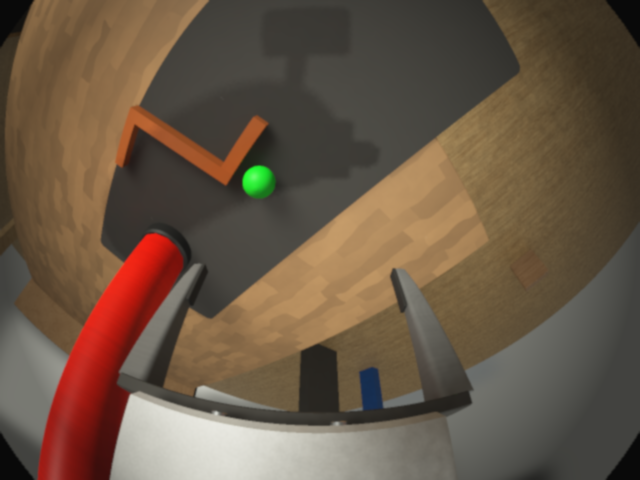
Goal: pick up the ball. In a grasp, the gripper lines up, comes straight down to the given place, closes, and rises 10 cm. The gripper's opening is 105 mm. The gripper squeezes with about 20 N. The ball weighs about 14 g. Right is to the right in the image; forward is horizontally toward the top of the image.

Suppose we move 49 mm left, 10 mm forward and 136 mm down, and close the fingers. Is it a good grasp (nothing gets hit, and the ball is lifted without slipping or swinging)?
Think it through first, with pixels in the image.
Open fingertips: [213, 172] and [309, 169]
Their height above the table: 21 mm
Way in: clear.
The fingers overlap it by 9 mm from their tips.
They only catch its edge, so the first finger pushes it aside.
Answer: No

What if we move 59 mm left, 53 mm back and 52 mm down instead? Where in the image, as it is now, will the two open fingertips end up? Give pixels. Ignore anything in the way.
[188, 268] and [296, 274]

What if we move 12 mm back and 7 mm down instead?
[216, 273] and [384, 277]

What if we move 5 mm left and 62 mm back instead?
[228, 325] and [366, 330]

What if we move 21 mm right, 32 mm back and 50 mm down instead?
[264, 254] and [393, 256]

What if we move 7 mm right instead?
[217, 267] and [402, 271]

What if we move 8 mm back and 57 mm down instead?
[236, 225] and [371, 227]

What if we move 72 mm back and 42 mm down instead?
[247, 293] and [363, 296]
